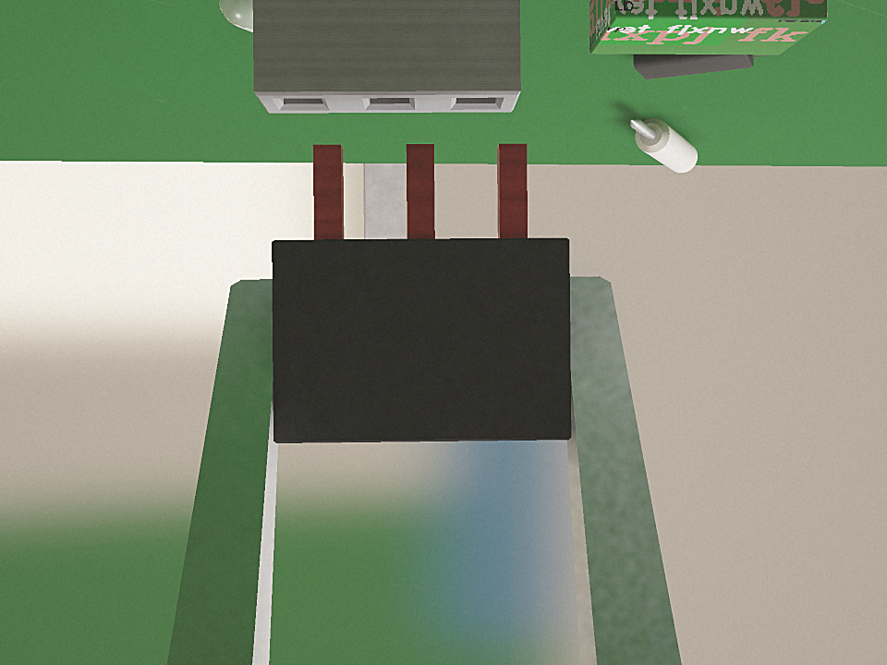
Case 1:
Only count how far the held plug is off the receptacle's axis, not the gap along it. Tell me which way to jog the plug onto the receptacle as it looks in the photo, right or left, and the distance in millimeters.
Left, 4.1 millimeters
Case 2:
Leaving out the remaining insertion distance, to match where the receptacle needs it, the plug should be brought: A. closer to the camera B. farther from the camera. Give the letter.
B
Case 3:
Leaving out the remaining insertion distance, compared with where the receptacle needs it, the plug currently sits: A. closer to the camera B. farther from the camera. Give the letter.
A
